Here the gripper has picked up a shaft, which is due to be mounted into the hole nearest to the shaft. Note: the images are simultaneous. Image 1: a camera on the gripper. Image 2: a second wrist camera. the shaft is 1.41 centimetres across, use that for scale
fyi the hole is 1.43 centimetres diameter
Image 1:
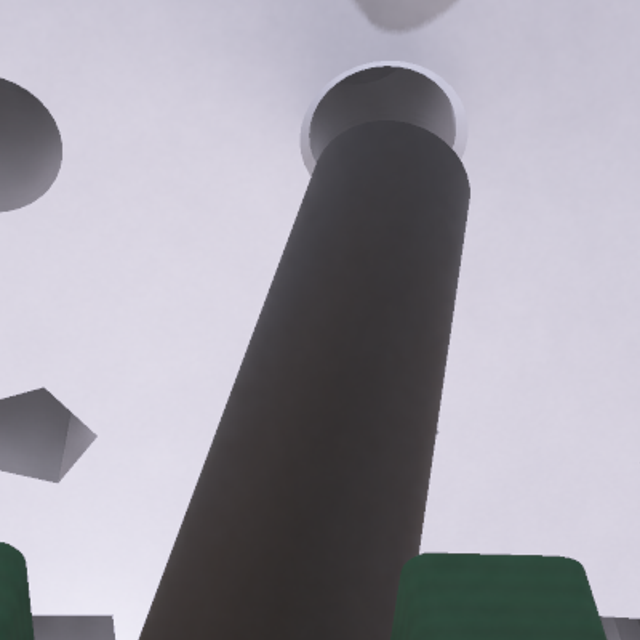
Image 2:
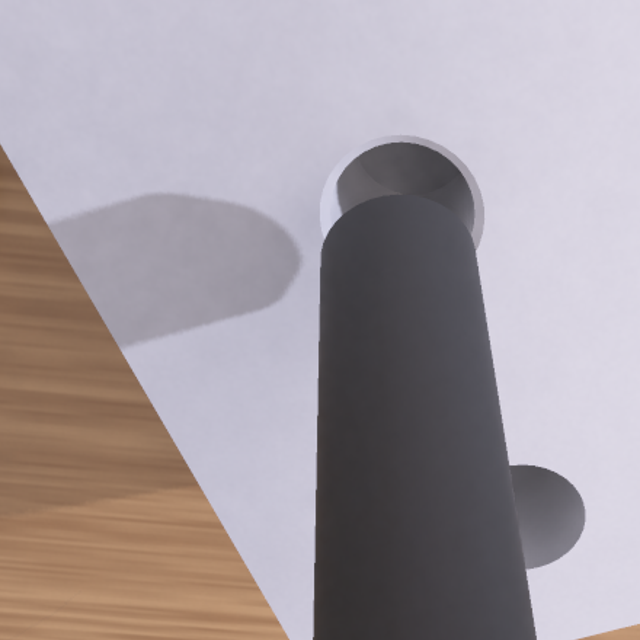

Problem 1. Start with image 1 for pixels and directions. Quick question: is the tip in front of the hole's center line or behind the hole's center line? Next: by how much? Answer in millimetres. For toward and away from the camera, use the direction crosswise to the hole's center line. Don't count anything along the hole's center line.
0.1 mm in front
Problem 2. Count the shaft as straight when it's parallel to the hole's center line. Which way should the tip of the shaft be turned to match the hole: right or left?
Left
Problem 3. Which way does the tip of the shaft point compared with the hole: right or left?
Right
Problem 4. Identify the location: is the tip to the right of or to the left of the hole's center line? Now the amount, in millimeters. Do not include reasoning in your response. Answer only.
0.0 mm
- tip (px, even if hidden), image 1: (392,180)
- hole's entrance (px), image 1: (383,138)
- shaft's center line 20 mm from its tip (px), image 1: (359,308)
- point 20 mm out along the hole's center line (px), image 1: (408,252)
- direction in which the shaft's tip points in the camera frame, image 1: [0.25, -0.53, 0.81]
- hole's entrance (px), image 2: (402,217)
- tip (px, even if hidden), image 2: (397,250)
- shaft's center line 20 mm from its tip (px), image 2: (407,397)
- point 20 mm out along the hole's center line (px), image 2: (391,304)
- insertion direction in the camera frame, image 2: [0.02, -0.55, 0.84]
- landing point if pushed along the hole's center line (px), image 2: (401,218)
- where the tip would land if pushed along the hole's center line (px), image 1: (383,137)
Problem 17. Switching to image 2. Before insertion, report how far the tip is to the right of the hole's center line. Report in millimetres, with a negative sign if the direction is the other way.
0.0
